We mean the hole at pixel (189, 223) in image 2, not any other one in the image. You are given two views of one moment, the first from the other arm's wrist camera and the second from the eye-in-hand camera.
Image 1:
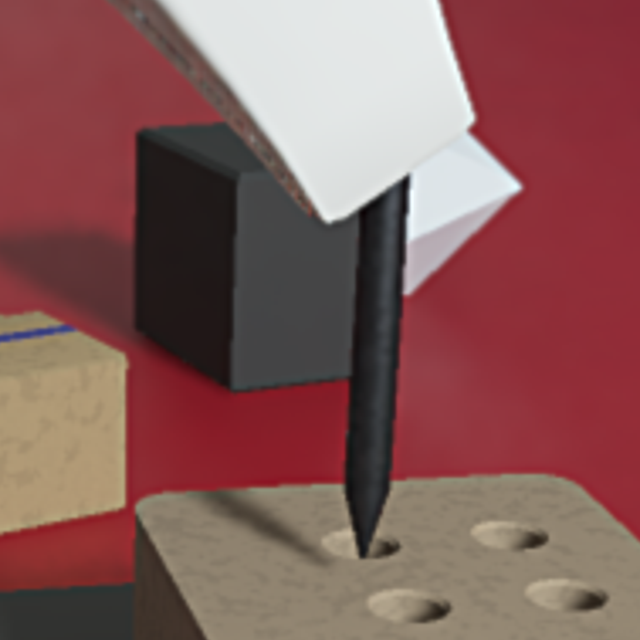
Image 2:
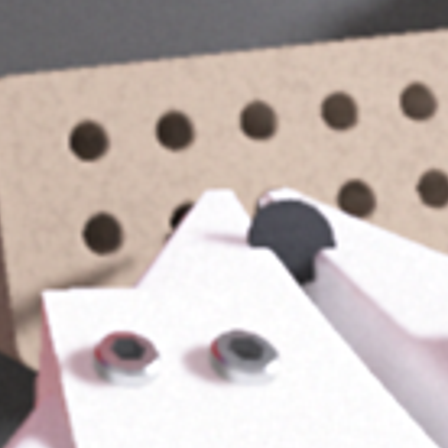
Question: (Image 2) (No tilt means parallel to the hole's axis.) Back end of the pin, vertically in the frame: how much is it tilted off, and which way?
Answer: 1.6°, up

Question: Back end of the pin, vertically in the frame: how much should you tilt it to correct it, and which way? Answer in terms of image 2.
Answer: 1.6°, down

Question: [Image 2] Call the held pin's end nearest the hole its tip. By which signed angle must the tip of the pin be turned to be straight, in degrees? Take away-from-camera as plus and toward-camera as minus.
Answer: -8.9°

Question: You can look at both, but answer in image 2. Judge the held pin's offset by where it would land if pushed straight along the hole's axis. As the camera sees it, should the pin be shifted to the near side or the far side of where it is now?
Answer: the far side

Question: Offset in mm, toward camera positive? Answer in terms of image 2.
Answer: 4 mm

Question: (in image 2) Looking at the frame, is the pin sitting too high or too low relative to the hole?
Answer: Too low

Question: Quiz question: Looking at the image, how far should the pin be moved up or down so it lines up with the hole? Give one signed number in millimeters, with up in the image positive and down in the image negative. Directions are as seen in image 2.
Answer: +3 mm

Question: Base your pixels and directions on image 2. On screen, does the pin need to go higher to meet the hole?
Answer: Yes
